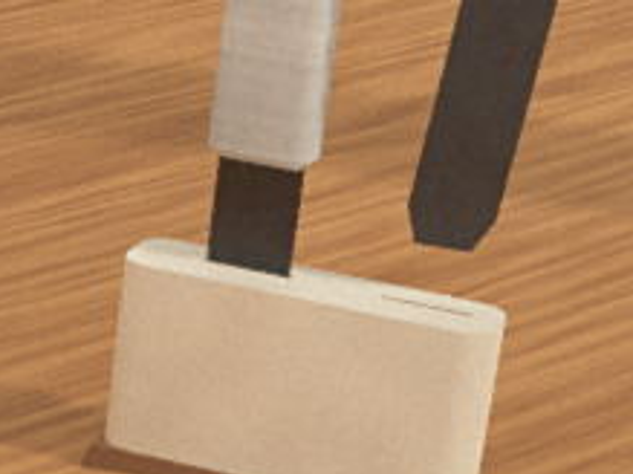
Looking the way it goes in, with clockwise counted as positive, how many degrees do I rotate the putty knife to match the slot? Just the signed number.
+22

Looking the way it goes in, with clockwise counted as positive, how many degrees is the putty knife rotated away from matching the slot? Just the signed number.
-22

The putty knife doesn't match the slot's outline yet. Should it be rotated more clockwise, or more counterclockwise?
It should be rotated more clockwise.

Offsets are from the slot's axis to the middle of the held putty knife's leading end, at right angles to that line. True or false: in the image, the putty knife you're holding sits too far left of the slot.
False

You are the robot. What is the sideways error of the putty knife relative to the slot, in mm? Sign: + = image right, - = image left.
+1.3 mm

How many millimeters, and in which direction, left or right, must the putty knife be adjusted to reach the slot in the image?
1.3 mm, left

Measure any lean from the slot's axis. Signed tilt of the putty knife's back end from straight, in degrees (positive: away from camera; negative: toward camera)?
-6°

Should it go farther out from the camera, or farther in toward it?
Farther in toward the camera, 6.0 mm.

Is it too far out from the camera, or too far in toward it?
Too far out from the camera, 6.0 mm.

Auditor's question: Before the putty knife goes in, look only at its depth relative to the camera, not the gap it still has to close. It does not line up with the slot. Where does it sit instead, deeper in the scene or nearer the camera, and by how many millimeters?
Deeper in the scene, 6.0 mm

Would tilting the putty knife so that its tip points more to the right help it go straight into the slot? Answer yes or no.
yes
